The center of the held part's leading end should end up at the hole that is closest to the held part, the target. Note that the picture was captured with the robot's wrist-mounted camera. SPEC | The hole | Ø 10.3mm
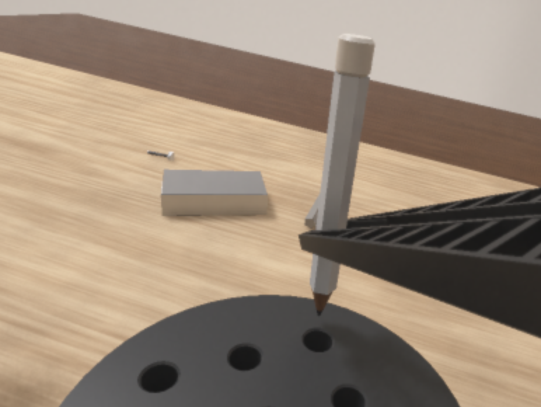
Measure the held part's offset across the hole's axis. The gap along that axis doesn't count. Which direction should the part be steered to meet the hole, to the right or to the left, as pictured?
It should be steered to the right.

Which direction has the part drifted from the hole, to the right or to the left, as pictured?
It has drifted to the left.

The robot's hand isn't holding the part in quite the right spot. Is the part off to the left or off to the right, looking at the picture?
It's off to the left.

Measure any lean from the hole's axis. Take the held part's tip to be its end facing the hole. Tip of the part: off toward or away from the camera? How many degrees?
Toward, 2°

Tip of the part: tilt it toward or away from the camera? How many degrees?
Away, 2°

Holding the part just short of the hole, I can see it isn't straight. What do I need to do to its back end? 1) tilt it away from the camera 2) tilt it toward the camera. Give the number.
2

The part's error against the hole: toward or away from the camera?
Away

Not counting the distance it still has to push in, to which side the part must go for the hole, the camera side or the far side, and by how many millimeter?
To the camera side, 9 mm.

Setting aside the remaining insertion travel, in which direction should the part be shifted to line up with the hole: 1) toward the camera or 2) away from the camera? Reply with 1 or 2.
1
